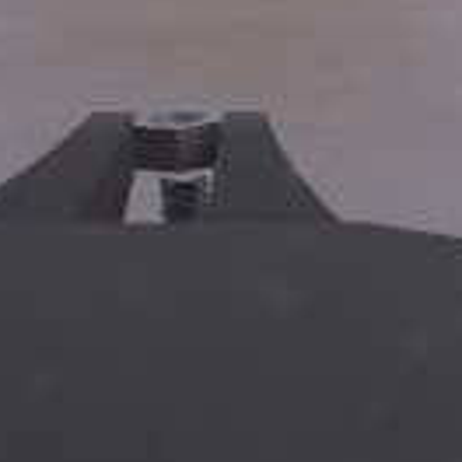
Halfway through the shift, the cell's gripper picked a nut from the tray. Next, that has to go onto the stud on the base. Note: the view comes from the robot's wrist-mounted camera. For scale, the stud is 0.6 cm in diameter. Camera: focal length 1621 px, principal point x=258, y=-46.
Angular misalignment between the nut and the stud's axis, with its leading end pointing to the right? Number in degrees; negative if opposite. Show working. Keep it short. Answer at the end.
Leading end at x=179, y=162
10 mm back along its center line: x=174, y=74
If it were straight, that would be at x=178, y=74
The difference has a component of 3.5 px to the left
At about 9.04 px/mm, that's 3.5 / 9.04 = 0.4 mm
Its tail end leans asin(0.4 / 10) = 2° that way, so its leading end points to the right
Answer: 2

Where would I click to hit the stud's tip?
x=183, y=172

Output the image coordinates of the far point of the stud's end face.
x=183, y=166

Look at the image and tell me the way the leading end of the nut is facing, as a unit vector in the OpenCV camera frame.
[0.05, 0.99, 0.12]

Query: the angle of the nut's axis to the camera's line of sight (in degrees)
76

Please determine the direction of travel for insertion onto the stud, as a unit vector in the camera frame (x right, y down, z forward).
[0.01, 0.99, 0.12]

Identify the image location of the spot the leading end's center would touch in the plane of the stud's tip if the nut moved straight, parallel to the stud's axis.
x=179, y=180

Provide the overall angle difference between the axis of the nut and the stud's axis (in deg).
2
